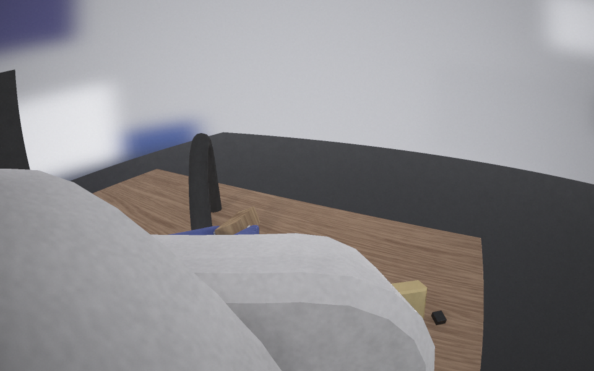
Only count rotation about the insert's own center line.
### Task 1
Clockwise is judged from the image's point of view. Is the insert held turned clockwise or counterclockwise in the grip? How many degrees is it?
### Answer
19° counterclockwise
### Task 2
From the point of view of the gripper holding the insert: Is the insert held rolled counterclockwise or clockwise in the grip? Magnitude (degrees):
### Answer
19° counterclockwise
